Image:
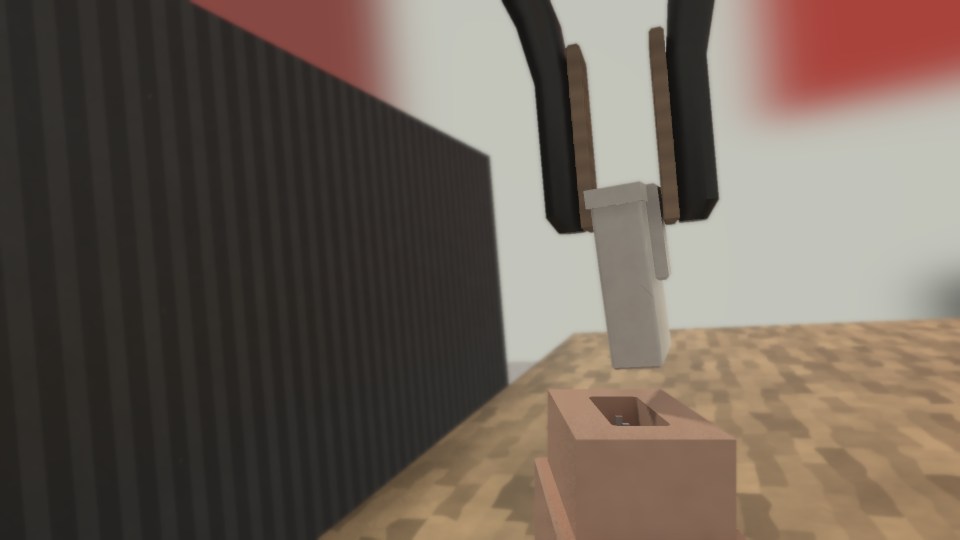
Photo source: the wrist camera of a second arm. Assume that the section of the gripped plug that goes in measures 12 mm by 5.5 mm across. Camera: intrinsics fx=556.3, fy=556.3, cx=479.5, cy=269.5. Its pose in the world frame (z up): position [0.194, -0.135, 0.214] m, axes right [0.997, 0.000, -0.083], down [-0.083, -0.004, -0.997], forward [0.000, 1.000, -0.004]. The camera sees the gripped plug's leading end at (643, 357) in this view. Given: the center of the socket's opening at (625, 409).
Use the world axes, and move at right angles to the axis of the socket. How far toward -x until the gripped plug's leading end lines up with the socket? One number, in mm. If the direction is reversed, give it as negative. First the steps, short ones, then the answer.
Move to the right ≈ -1.9 mm, along [0.96, -0.27, -0.08]
Move further from the camera ≈ -7.1 mm, along [0.27, 0.96, -0.02]
x: -1.9 × 0.96 + -7.1 × 0.27 = -3.7 mm
So: +3.7

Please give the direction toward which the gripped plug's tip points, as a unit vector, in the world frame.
[0.06, 0.02, -1.00]

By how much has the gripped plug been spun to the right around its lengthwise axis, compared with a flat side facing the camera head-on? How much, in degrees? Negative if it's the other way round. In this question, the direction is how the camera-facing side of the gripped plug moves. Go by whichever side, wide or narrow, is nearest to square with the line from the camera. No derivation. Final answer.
-9

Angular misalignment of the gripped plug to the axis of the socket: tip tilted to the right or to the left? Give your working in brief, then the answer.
Tip at (643, 357)
20 mm back along its center line: (621, 189)
If it were straight, that would be at (643, 188)
The difference has a component of 22.4 px to the left
At about 8.78 px/mm, that's 22.4 / 8.78 = 2.6 mm
Its rear end leans asin(2.6 / 20) = 7° that way, so its tip points to the right
So: right

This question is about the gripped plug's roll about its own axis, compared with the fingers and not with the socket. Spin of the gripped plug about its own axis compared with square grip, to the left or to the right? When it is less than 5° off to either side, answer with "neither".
left

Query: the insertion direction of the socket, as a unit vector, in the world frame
[-0.08, 0.00, -1.00]

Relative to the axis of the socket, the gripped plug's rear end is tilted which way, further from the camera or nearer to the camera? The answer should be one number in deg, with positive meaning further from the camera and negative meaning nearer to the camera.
-3

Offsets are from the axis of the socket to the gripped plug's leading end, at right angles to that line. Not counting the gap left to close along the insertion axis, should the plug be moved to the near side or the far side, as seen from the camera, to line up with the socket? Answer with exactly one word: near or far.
near

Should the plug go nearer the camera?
Yes

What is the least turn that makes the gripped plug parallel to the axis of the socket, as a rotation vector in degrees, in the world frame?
[-1, 8, 0]

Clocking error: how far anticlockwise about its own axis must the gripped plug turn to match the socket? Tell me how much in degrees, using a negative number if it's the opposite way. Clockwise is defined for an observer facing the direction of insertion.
+24

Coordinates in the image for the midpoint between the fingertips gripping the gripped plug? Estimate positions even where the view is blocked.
(630, 227)

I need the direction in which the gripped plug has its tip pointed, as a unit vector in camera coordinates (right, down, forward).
[0.14, 0.99, 0.03]

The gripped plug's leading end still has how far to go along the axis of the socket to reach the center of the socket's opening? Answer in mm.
4.6 mm

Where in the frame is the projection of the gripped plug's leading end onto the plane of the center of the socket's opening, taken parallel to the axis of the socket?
(643, 396)
